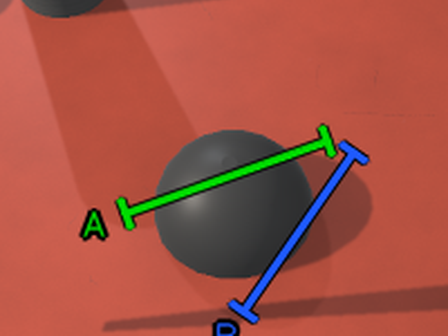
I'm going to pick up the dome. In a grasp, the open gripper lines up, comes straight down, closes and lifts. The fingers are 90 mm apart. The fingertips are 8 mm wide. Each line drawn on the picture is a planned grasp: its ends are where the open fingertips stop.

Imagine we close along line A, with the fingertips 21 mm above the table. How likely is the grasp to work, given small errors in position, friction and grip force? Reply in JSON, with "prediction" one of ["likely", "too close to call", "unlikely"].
{"prediction": "unlikely"}
